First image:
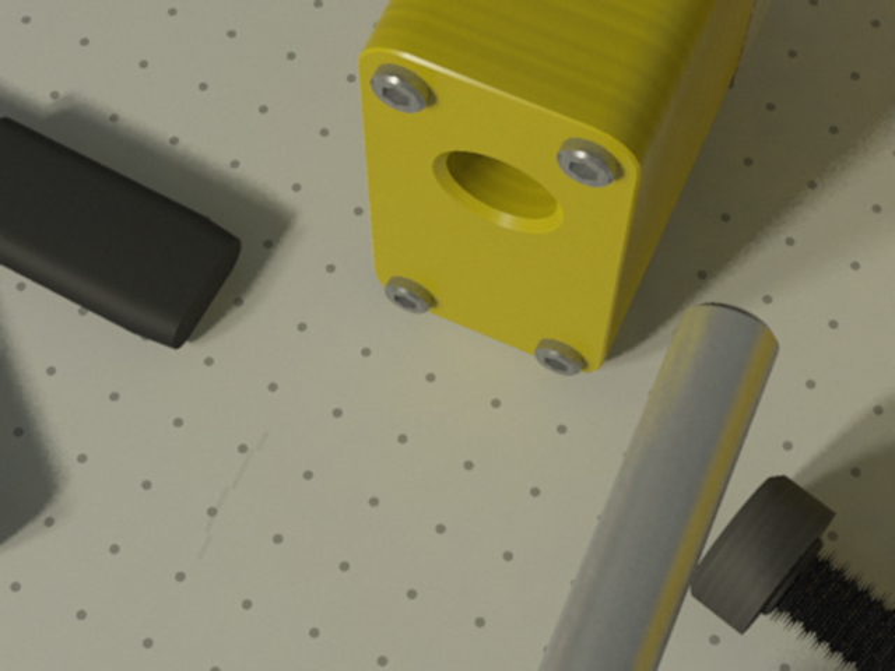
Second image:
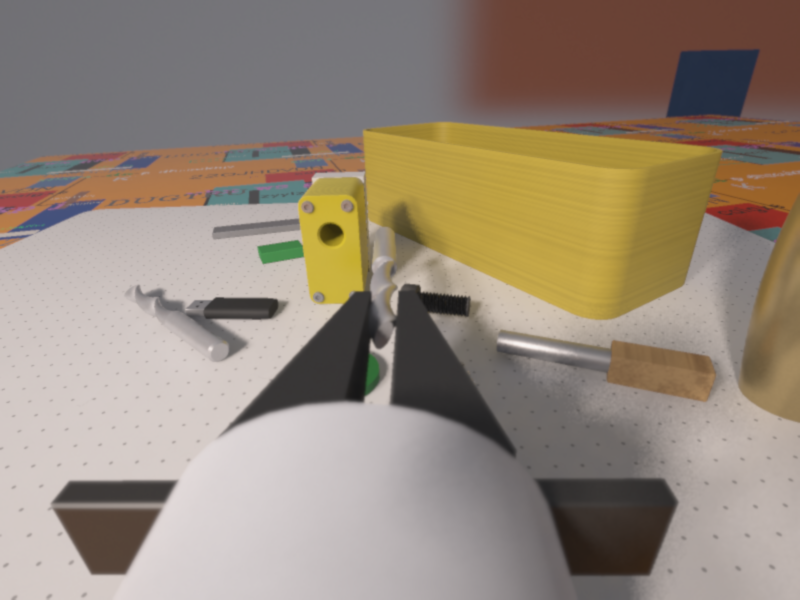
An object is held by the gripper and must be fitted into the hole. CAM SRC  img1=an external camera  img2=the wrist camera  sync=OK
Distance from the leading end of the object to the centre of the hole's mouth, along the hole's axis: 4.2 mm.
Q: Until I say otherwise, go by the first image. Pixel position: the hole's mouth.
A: (497, 193)

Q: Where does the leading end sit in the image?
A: (733, 324)

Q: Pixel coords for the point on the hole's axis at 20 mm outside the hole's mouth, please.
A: (422, 344)

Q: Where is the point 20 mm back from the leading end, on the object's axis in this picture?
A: (670, 485)

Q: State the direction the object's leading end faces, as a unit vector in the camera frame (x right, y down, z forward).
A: [0.39, -0.84, 0.38]

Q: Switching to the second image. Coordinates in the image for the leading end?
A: (384, 236)

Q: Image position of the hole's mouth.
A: (331, 235)

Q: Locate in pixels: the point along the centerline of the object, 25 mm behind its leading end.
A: (384, 251)

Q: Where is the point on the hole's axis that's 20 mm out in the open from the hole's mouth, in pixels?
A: (326, 248)

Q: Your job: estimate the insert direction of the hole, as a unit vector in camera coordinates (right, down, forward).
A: [0.00, -0.45, 0.89]

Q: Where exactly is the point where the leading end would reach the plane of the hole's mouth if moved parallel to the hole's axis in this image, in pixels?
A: (385, 233)

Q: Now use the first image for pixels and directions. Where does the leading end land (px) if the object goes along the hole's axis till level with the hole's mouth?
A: (747, 292)

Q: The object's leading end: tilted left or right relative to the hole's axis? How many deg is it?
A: 1° left

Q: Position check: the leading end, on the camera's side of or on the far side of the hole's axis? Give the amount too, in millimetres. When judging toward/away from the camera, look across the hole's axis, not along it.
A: 3.4 mm to the camera's side

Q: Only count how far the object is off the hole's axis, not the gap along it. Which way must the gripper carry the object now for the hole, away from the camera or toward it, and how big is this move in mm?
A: Away from the camera, 3.4 mm.

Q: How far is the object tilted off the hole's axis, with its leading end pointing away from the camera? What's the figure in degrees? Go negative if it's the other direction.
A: 2
